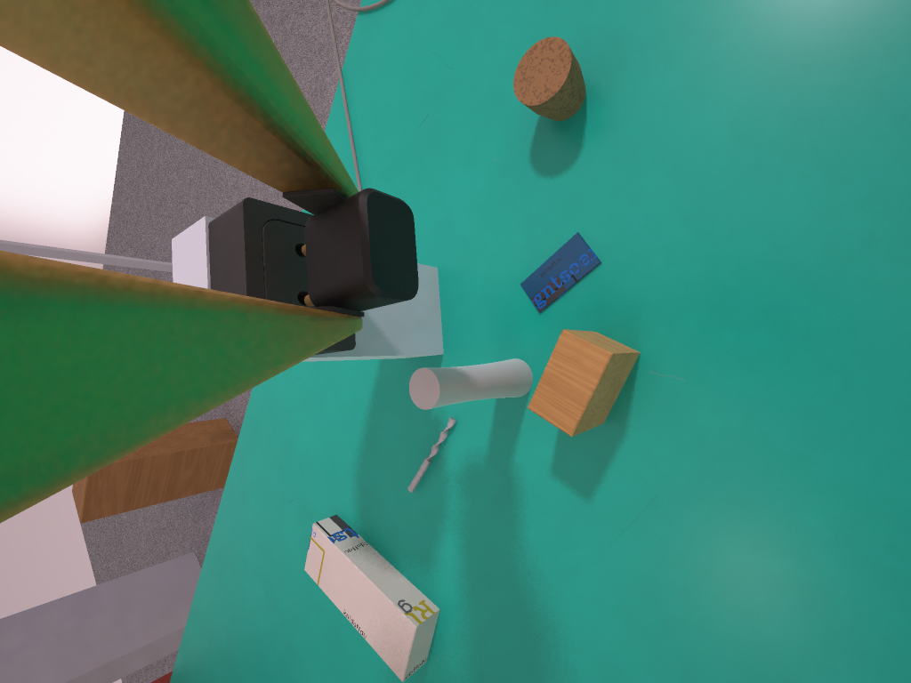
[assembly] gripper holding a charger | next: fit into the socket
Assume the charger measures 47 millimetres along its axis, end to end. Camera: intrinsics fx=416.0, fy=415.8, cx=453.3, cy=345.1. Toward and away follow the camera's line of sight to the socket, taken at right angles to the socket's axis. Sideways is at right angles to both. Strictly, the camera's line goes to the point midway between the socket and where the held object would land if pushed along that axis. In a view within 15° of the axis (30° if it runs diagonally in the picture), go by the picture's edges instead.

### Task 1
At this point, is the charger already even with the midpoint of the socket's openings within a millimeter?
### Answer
no
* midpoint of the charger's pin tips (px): (307, 275)
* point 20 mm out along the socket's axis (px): (333, 263)

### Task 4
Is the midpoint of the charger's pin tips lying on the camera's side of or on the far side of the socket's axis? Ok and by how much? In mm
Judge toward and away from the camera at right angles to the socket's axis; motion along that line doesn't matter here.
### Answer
3.6 mm to the camera's side

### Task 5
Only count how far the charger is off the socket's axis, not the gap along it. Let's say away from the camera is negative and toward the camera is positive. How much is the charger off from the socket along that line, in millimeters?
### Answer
+3.6 mm

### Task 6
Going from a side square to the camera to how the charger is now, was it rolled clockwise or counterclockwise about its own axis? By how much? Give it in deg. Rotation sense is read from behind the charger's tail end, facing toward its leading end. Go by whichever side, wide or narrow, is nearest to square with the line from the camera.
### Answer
24.5 degrees clockwise
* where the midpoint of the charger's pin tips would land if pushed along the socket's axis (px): (296, 279)
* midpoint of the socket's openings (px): (303, 274)
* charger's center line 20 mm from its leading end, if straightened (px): (339, 264)
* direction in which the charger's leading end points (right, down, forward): [-0.78, 0.10, 0.62]
